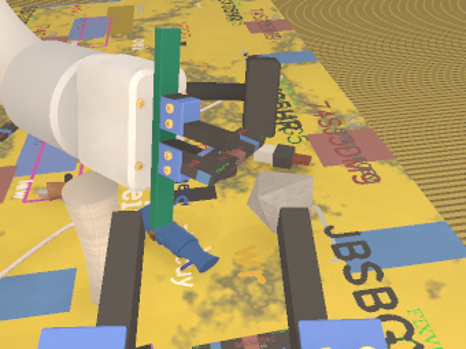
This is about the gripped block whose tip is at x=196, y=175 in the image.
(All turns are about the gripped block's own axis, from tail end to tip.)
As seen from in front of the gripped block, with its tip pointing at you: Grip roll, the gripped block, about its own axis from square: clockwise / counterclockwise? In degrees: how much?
11° clockwise

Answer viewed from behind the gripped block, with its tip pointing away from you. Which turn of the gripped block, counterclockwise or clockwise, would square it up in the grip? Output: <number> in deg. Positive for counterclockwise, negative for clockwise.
-11

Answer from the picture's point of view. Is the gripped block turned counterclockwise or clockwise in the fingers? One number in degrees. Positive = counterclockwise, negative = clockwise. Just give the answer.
-11

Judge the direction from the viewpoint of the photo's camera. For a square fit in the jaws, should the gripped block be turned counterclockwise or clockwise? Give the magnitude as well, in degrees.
11° counterclockwise
